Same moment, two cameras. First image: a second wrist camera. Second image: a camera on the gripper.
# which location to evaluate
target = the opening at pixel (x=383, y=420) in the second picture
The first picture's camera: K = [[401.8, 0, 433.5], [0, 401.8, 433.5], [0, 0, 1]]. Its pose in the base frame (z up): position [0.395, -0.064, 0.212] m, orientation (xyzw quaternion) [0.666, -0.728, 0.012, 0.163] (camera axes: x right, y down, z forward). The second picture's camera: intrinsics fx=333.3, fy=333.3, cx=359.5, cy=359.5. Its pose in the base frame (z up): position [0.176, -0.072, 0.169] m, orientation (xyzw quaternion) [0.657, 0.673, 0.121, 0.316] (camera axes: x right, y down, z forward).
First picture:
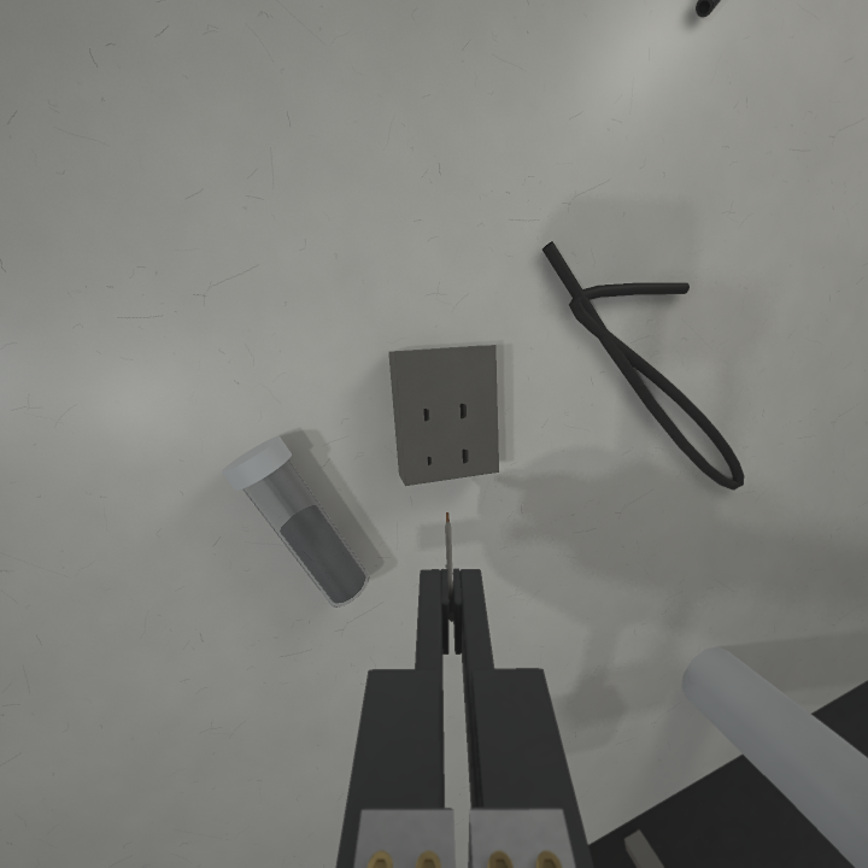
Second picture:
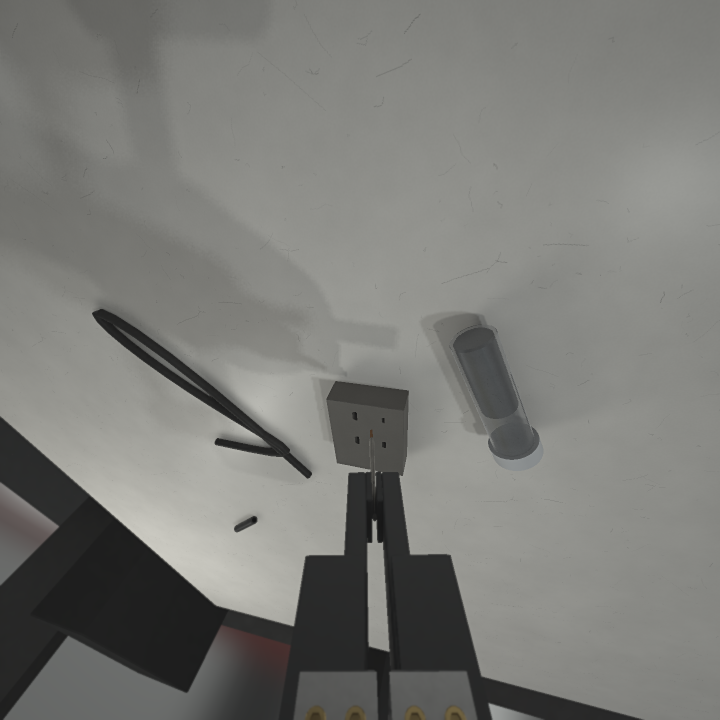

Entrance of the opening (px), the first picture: (429, 461)
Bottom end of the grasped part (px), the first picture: (447, 515)
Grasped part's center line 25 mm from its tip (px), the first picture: (449, 552)
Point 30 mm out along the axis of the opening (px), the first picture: (446, 478)
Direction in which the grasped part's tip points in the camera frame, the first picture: [0.01, -0.41, 0.91]
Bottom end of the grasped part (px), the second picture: (371, 432)
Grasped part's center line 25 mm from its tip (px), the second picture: (372, 463)
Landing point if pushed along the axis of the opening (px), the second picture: (381, 399)
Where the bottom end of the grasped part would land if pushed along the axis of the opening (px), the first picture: (432, 495)
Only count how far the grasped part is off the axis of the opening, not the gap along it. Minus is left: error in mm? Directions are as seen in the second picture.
-4.7 mm
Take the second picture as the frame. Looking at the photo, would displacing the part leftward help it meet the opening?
No
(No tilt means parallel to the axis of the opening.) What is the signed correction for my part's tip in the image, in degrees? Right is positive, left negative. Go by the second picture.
12°
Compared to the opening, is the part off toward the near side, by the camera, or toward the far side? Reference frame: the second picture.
Toward the near side, 18.1 mm.
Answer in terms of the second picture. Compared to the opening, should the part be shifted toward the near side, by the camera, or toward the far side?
Toward the far side, 18.1 mm.
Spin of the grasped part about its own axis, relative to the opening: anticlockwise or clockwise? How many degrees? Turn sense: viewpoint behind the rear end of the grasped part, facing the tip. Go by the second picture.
Can't tell exactly from this view: somewhere between 16 deg clockwise and 20 deg anticlockwise. A closer look or another angle would help.
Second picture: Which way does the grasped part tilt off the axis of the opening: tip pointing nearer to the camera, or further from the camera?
Further
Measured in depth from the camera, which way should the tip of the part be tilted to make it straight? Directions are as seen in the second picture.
Toward the camera
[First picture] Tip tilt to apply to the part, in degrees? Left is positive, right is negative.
+15°
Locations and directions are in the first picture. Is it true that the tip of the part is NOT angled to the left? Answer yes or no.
yes
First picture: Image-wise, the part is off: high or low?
Low
